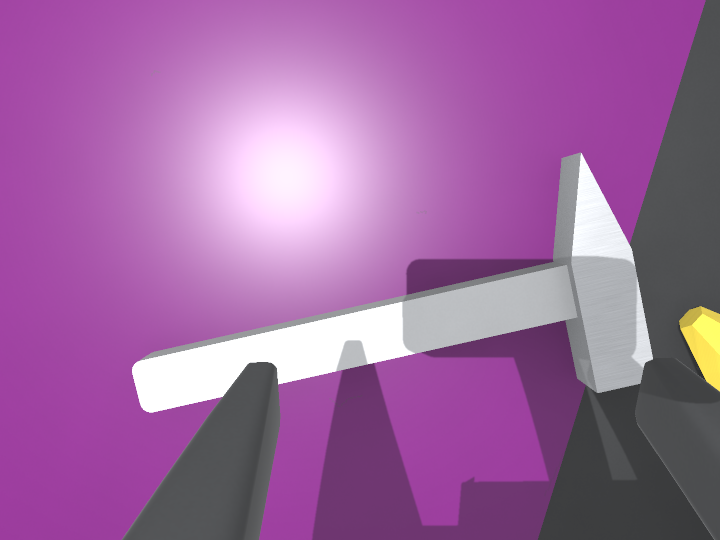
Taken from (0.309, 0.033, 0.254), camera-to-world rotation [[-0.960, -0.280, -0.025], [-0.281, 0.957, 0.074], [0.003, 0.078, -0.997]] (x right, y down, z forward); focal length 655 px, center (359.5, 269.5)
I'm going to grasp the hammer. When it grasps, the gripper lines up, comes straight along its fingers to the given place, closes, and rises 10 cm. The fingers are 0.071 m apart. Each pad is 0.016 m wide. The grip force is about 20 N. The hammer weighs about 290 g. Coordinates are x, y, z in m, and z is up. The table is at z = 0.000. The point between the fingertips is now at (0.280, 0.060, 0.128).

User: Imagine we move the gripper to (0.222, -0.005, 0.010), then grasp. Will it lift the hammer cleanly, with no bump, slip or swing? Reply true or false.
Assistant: true

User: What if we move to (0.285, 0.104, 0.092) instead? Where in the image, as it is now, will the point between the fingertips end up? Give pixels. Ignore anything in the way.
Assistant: (367, 510)

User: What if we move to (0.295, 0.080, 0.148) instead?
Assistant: (360, 508)
